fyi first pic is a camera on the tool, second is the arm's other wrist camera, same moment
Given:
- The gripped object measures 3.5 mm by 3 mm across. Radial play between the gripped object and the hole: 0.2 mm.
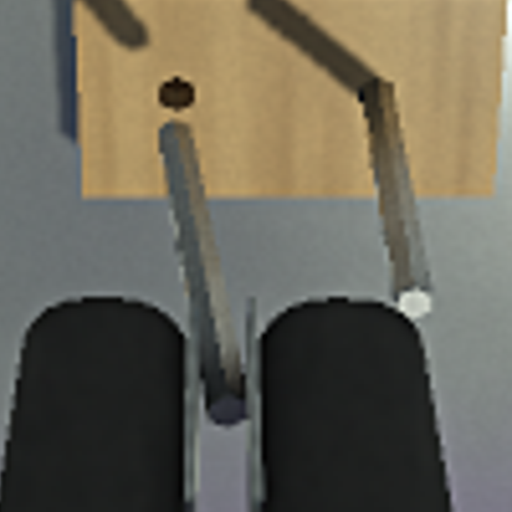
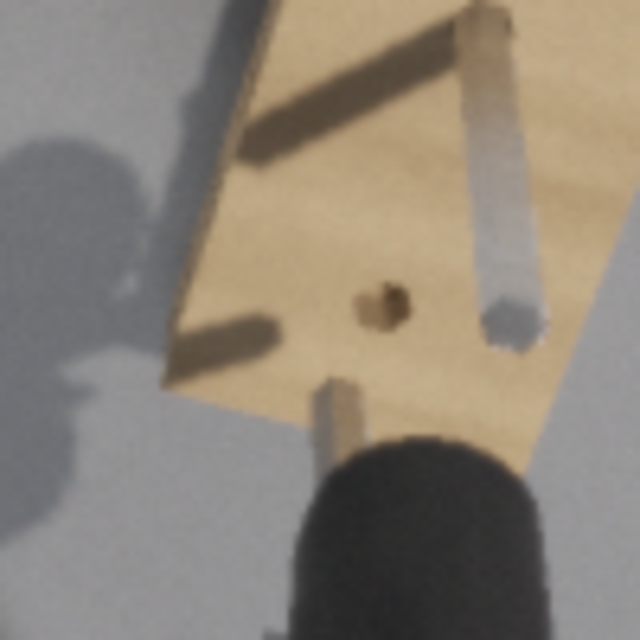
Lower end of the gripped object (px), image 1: (174, 133)
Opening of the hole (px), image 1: (176, 94)
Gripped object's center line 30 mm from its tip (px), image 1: (217, 353)
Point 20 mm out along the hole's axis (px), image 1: (171, 214)
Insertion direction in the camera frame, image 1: [0.02, -0.39, 0.92]
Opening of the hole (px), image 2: (382, 306)
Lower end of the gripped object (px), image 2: (337, 400)
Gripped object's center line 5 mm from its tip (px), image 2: (341, 442)
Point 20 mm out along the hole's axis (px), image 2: (386, 505)
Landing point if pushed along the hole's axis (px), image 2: (338, 294)
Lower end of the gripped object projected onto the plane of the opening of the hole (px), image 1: (177, 70)
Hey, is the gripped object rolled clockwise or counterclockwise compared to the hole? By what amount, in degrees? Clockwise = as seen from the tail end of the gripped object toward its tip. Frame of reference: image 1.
Can't tell exactly from this view: probably between 25° clockwise and 5° counterclockwise. I'd look again from closer, or from another side.
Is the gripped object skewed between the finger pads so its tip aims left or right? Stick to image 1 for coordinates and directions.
Left
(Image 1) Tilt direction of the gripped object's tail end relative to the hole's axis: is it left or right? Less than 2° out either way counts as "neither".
Right
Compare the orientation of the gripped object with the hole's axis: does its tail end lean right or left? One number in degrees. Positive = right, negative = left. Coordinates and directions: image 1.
8
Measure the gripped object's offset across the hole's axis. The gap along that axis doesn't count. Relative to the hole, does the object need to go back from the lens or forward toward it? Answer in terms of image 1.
Back from the lens, 2.9 mm.
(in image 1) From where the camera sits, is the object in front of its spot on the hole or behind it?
in front
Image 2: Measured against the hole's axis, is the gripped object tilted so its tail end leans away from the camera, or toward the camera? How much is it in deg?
Toward, 7°
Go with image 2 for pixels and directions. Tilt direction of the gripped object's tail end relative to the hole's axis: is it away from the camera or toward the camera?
Toward
